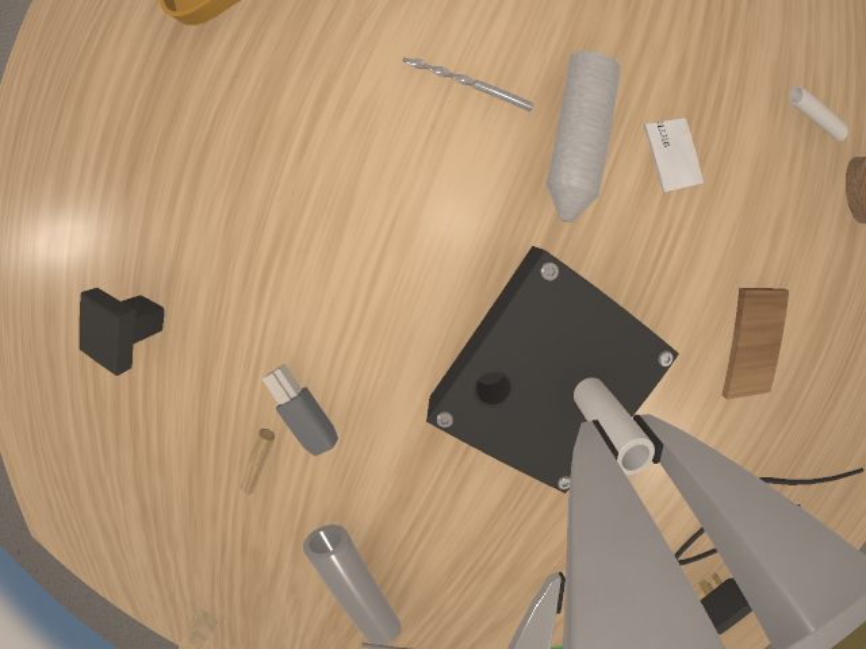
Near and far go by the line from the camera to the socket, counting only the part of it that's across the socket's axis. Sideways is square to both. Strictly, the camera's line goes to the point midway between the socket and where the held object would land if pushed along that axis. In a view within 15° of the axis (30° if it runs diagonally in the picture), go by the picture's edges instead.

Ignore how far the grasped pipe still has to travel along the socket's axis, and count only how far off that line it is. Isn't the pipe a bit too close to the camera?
No

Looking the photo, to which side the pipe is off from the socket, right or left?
Right

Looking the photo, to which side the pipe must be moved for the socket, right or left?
Left
